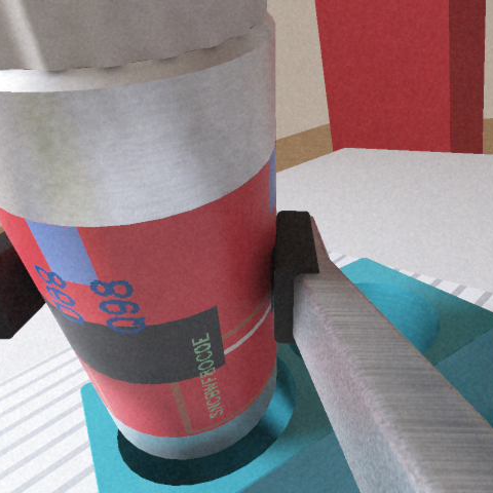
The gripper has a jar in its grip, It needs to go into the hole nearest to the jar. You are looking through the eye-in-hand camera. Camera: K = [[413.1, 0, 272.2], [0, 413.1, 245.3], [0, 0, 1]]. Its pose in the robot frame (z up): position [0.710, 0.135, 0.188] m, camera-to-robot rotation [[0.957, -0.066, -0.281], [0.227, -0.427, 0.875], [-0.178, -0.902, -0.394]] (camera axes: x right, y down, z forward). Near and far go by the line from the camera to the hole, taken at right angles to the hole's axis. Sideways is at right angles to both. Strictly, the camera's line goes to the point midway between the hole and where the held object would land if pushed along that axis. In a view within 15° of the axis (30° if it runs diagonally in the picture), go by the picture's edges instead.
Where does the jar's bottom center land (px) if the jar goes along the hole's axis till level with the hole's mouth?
(202, 399)
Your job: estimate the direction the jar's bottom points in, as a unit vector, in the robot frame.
[-0.23, 0.27, -0.94]
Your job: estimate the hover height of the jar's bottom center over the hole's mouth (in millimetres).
11.1 mm
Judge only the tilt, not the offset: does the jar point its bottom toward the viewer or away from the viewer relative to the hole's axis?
away
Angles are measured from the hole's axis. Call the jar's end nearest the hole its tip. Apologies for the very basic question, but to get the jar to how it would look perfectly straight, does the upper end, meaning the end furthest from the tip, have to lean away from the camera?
Yes
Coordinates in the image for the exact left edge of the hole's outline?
(117, 438)
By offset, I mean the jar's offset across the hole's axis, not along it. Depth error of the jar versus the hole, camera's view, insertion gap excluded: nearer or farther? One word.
farther
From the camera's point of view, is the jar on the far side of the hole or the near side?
The far side
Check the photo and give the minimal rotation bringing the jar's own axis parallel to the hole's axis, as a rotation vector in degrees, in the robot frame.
[-16, -13, 0]
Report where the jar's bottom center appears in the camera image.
(195, 376)
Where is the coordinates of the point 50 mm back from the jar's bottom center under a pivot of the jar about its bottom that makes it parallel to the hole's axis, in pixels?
(155, 252)
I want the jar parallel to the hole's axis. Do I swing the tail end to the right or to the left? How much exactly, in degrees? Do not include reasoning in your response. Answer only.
left, 2°
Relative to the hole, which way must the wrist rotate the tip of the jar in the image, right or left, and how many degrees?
Right, 2 degrees
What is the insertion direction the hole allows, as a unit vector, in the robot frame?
[0.00, 0.00, -1.00]
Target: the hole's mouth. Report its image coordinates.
(208, 401)
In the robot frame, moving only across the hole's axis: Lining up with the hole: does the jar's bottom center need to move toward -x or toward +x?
+x
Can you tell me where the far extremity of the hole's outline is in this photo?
(192, 353)
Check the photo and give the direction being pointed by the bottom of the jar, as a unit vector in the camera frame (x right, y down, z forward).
[0.01, 0.75, 0.67]
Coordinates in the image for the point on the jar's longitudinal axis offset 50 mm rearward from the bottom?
(171, 281)
